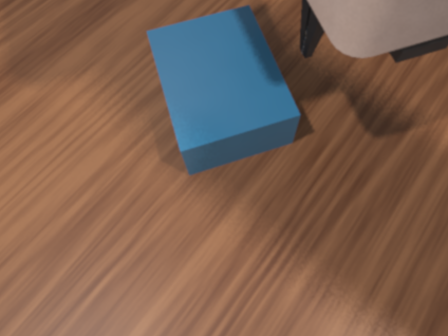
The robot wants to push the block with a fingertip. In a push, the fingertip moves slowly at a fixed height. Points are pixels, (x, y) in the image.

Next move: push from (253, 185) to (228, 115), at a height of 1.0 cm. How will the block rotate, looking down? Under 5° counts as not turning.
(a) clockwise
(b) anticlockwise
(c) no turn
c
